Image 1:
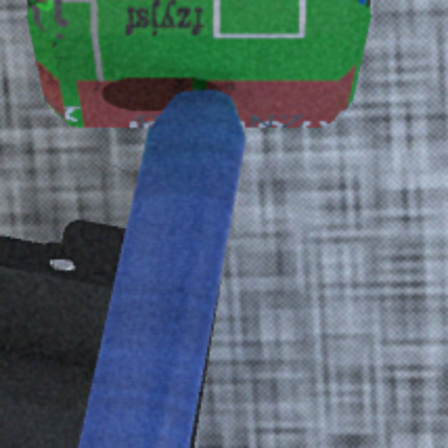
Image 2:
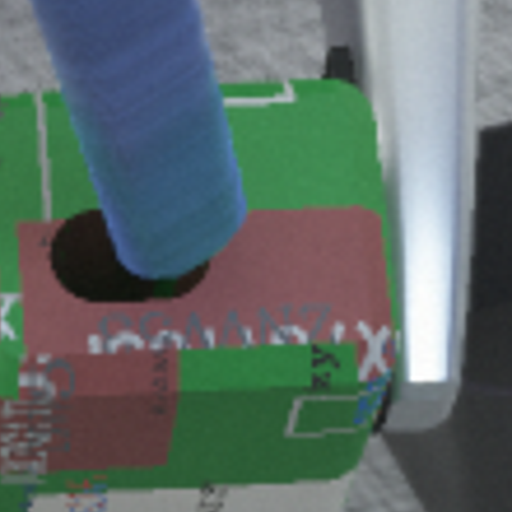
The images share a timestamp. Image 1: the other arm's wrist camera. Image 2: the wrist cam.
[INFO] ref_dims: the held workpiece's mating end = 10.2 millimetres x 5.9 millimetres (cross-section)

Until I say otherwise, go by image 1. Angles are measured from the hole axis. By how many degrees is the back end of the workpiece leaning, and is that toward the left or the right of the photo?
10.3°, toward the left.

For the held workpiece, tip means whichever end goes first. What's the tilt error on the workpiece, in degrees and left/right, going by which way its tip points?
10.3° right

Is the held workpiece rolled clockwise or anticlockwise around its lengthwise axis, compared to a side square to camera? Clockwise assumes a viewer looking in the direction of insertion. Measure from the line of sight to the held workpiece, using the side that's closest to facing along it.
Anticlockwise

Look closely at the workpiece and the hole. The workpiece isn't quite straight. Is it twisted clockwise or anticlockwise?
anticlockwise

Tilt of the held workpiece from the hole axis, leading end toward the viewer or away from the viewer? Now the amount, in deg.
Away, 0.6 degrees
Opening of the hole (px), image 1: (161, 94)
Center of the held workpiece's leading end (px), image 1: (203, 99)
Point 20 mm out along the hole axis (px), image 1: (159, 288)
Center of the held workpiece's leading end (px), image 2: (186, 246)
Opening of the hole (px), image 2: (130, 254)
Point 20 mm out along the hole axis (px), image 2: (146, 139)
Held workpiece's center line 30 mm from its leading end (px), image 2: (135, 67)
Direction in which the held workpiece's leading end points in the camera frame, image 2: [0.18, 0.40, 0.90]
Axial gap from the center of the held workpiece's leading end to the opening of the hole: 1 mm
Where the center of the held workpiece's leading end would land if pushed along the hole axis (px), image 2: (186, 249)
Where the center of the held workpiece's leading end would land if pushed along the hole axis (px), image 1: (203, 93)

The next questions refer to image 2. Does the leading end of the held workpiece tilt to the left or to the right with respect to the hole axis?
Right

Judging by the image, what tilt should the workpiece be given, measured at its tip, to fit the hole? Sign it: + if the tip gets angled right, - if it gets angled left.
-10.2°
